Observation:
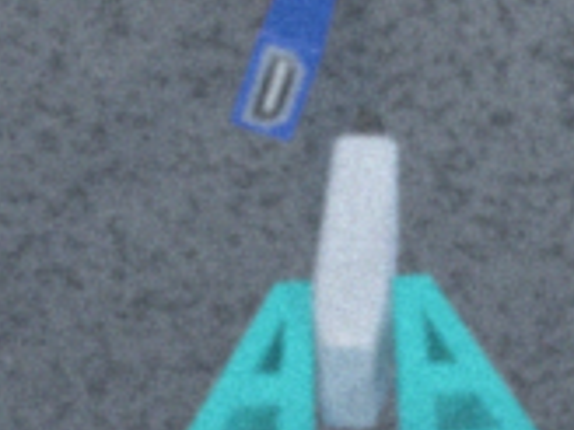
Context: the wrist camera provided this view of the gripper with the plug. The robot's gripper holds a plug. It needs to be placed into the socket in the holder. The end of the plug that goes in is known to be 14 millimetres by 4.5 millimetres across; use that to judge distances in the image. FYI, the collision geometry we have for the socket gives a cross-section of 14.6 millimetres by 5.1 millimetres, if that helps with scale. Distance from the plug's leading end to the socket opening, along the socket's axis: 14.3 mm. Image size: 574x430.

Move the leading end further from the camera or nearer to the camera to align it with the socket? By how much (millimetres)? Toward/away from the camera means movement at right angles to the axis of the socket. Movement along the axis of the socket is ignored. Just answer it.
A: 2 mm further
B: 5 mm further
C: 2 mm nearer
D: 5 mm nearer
B
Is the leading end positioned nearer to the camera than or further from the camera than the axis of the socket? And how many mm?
Nearer, 5 mm
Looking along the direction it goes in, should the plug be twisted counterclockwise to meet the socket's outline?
No.
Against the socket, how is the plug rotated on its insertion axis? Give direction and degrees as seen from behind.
Anticlockwise 19°
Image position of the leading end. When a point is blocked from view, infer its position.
[371, 145]
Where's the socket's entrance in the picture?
[274, 89]
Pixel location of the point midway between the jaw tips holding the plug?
[353, 298]
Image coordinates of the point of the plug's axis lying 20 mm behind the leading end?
[360, 249]
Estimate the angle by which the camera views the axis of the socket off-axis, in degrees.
39°
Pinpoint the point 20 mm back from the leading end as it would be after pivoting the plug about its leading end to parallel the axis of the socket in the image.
[357, 248]
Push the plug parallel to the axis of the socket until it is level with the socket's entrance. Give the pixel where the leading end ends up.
[379, 88]
